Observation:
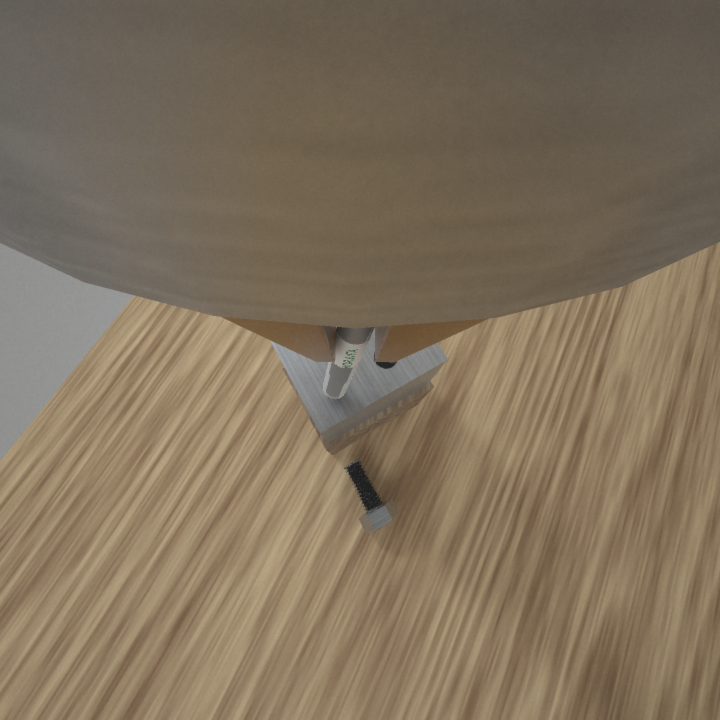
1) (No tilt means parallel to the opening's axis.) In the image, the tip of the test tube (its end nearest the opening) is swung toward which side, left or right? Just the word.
left

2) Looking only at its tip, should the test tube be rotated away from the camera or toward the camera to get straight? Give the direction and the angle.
Away from the camera, 5.4°

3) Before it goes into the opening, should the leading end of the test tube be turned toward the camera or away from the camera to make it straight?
away

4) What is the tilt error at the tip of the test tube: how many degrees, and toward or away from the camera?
5.4° toward the camera

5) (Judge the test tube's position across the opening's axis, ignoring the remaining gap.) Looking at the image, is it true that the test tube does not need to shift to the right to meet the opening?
No

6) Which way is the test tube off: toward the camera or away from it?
Toward the camera, 21.0 mm.

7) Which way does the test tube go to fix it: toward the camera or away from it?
Away from the camera, 21.0 mm.
